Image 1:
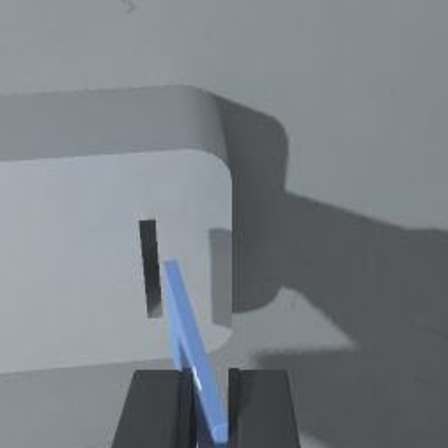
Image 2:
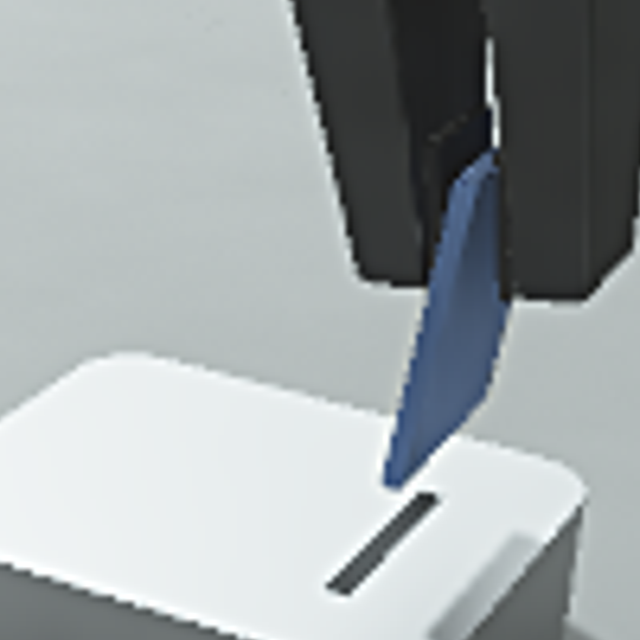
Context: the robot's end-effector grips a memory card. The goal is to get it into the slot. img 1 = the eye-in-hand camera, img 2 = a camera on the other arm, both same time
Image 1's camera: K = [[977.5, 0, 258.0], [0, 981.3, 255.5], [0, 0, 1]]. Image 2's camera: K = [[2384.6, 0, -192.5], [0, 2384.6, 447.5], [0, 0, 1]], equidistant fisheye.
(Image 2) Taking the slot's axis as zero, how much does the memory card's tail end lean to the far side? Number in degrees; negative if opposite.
-3
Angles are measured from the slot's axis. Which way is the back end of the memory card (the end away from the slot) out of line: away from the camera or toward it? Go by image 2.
Toward it
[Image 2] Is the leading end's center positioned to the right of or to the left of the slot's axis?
right
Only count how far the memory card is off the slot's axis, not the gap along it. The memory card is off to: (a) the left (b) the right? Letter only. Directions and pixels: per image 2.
b
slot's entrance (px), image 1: [151, 271]
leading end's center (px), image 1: [174, 309]
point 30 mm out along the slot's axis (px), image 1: [161, 413]
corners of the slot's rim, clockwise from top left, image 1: [138, 220], [155, 219], [163, 317], [147, 318]
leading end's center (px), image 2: [434, 441]
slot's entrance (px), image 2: [385, 541]
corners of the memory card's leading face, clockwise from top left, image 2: [467, 392], [486, 400], [398, 494], [378, 486]
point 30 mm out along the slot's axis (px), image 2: [412, 259]
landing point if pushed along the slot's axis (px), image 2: [424, 541]
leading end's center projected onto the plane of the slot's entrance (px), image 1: [169, 261]
